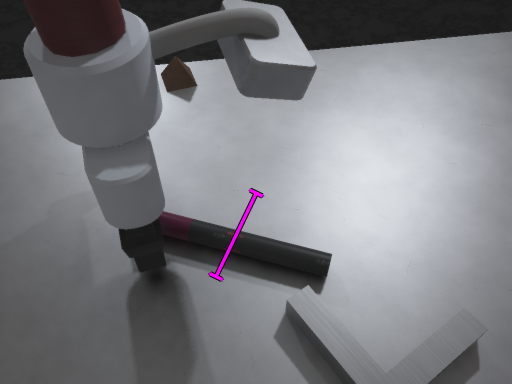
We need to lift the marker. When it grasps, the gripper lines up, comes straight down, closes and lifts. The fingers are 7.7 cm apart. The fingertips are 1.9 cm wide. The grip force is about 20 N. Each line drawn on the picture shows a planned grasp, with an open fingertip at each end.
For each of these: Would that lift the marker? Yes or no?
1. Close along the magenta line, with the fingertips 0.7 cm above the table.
Yes
